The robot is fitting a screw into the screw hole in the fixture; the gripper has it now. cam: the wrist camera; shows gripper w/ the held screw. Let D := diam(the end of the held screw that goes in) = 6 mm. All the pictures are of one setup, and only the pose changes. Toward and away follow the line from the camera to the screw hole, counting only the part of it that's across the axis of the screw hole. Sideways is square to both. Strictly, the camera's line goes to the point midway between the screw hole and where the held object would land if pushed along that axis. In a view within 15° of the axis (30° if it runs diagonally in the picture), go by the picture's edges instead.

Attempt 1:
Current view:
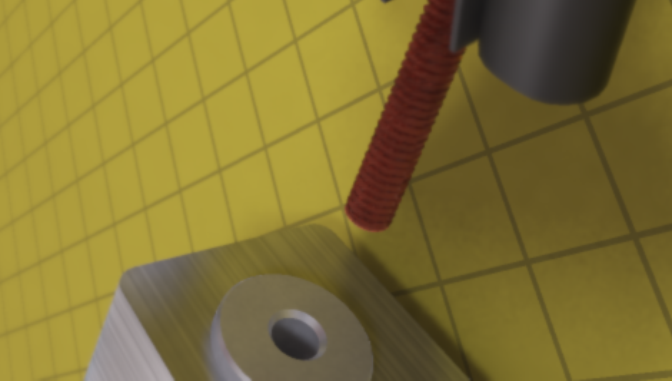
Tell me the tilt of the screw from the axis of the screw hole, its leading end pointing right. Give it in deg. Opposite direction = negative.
3

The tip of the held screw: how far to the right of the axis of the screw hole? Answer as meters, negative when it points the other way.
0.001

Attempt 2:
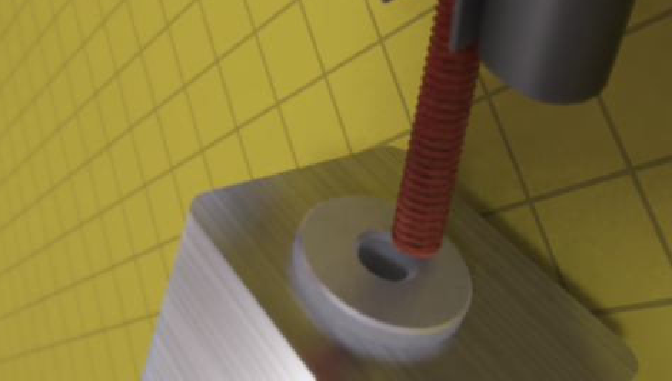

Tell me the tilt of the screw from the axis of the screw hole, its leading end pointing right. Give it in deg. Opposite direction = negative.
11

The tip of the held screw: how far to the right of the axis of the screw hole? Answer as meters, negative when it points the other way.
0.002

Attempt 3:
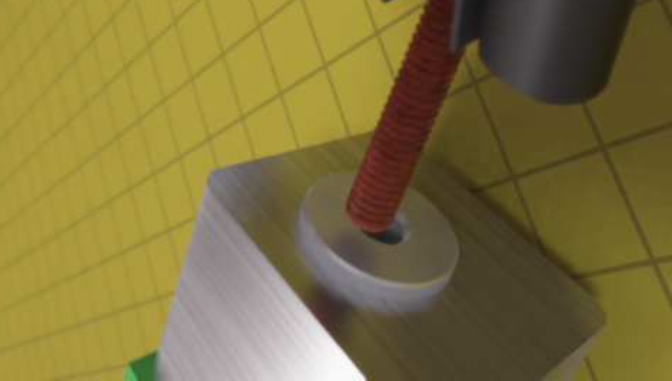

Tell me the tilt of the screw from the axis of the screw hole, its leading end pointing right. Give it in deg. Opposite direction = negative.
0

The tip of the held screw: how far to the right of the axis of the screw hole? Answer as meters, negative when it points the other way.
-0.002

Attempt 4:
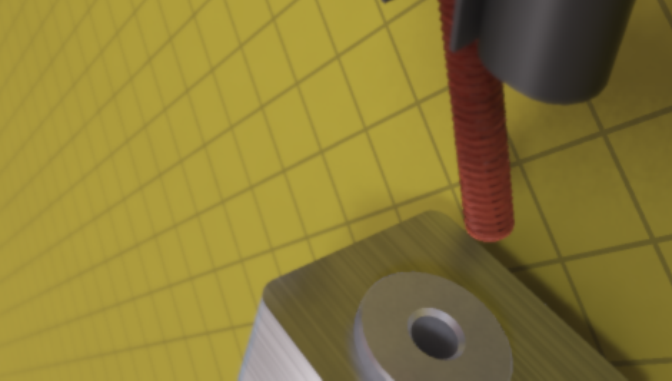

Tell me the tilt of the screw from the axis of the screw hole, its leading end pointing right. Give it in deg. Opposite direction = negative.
22

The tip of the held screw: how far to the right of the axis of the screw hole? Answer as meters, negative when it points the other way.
0.000

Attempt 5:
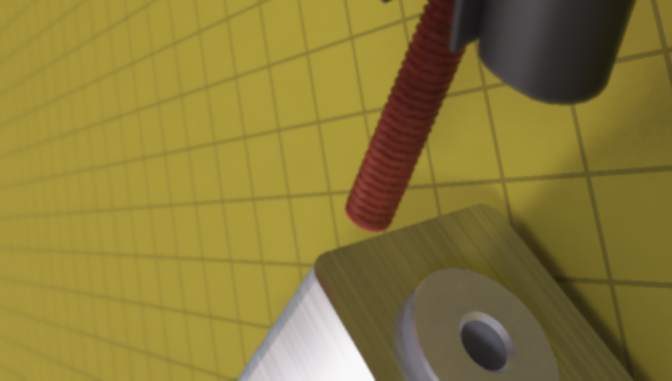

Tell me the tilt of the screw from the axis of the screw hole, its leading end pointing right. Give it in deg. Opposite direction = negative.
11

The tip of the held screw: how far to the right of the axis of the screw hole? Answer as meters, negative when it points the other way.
-0.020
